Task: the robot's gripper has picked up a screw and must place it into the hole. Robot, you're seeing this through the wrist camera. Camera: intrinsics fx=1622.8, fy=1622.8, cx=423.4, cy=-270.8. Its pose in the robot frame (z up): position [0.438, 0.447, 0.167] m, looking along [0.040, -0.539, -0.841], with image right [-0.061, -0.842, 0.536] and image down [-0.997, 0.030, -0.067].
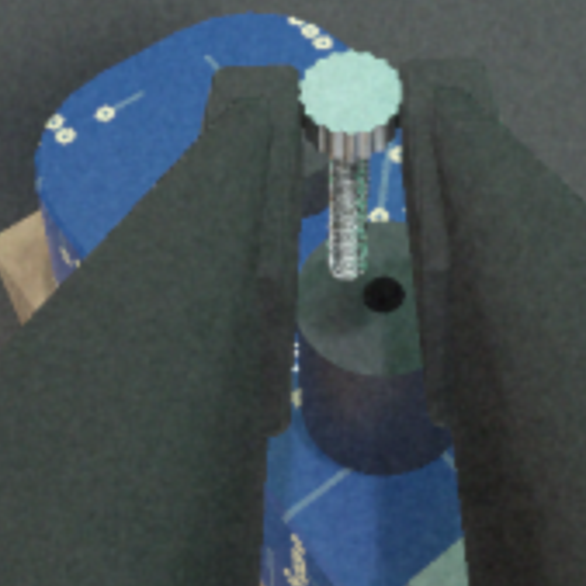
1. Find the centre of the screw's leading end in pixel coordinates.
(347, 264)
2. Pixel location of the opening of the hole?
(383, 294)
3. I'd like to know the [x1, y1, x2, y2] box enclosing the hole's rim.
[361, 276, 405, 313]
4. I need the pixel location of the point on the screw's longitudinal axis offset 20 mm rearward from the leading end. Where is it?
(350, 98)
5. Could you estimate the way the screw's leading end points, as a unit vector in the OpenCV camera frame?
[-0.04, 0.78, 0.62]
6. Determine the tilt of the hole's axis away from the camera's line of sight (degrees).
35°
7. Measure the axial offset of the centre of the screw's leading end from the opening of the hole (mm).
2.3 mm
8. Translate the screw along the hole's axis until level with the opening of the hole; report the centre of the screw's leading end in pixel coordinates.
(347, 282)
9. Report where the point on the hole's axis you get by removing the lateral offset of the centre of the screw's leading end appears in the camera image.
(383, 276)
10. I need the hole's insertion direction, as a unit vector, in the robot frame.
[-0.79, -0.28, -0.55]
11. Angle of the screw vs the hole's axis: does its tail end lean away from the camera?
No
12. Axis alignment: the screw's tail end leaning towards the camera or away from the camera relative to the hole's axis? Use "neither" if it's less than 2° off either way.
Towards
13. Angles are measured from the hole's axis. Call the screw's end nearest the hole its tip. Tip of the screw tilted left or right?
Left
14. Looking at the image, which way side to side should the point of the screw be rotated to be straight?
Right
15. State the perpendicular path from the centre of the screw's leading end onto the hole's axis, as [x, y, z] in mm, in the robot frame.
[-0.9, -1.9, 2.2]
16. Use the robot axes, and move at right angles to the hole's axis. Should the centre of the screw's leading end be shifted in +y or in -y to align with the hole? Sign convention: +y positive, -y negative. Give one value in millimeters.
-1.9
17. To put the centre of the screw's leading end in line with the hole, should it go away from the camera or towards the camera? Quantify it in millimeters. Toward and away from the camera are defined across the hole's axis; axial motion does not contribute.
Towards, 1.3 mm
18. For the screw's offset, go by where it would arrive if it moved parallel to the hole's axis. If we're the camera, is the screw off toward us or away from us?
away from us
